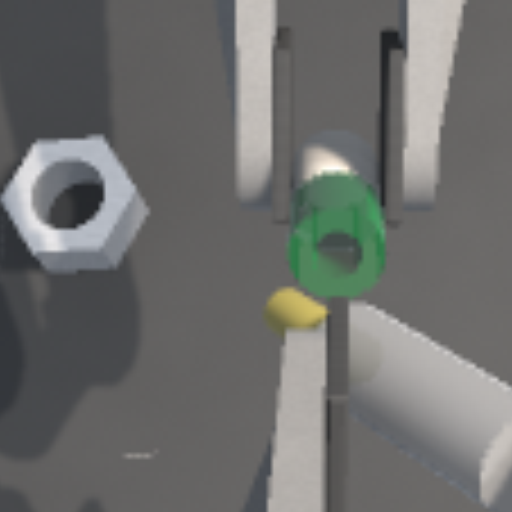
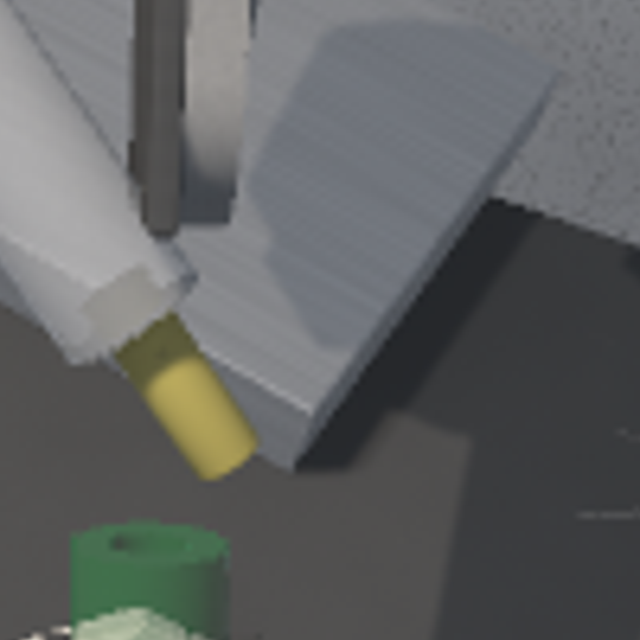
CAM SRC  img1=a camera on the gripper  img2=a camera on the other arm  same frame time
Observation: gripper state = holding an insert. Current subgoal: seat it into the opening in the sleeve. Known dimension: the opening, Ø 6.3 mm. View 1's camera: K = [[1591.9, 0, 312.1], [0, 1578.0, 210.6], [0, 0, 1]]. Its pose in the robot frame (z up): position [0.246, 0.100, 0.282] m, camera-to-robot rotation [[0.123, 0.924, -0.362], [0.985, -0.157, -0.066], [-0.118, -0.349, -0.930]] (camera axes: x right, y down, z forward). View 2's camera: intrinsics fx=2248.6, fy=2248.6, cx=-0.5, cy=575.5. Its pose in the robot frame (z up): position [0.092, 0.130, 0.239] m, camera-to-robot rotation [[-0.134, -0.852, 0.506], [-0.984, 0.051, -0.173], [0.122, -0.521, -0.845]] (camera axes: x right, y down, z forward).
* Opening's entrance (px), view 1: (337, 254)
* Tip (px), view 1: (282, 309)
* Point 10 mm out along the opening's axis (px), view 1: (337, 287)
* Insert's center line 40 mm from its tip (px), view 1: (499, 446)
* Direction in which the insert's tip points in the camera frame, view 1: [-0.57, -0.31, 0.76]
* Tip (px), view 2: (230, 460)
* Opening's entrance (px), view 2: (149, 543)
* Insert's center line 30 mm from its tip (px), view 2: (11, 141)
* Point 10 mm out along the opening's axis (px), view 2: (152, 415)
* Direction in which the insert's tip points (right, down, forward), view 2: [0.57, 0.79, 0.23]
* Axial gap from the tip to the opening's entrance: 5.3 mm
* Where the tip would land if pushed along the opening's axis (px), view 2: (228, 525)
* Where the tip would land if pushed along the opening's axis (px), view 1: (283, 292)
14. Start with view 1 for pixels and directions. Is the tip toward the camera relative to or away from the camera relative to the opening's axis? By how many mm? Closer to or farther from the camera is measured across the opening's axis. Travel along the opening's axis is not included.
Away, 5.2 mm
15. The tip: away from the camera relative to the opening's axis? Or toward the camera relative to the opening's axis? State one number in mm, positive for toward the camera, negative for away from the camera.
-5.2
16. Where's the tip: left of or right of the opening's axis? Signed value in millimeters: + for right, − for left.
-6.6
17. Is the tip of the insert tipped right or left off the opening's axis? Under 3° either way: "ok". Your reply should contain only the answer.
Left
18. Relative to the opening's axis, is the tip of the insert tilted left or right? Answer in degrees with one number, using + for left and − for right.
35.0
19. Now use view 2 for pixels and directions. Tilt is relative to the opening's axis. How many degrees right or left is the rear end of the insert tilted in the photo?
34.8° left.
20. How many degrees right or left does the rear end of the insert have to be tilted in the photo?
34.8° right.
